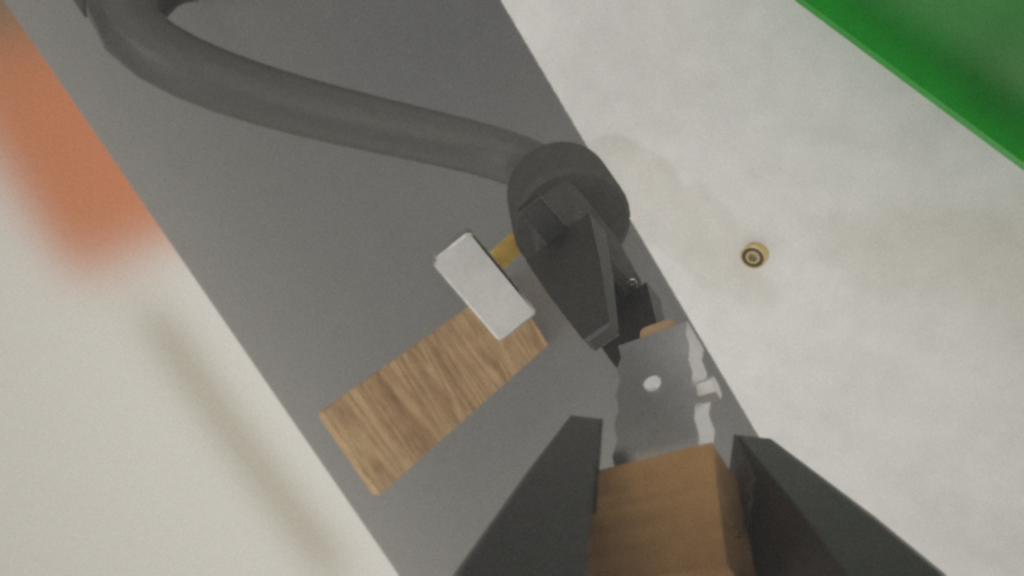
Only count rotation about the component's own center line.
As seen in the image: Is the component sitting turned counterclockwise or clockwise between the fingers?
Counterclockwise

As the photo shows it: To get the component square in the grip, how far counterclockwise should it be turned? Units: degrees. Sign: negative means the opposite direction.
-32

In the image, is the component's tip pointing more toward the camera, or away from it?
Away

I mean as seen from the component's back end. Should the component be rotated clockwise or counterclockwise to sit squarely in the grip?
Clockwise
